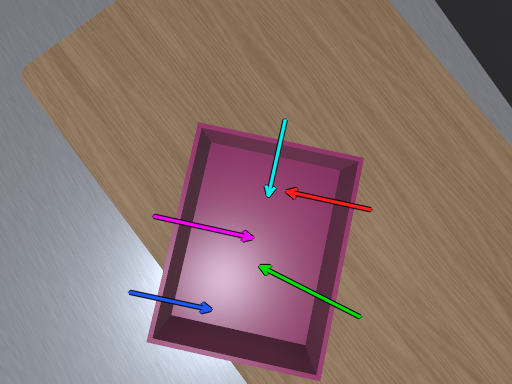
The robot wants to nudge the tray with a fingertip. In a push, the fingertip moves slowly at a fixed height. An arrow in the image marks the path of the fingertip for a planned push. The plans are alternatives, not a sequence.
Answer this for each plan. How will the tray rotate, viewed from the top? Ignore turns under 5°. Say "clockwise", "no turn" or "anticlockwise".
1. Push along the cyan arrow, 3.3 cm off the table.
no turn
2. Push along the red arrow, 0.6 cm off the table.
anticlockwise
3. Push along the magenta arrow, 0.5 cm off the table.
no turn
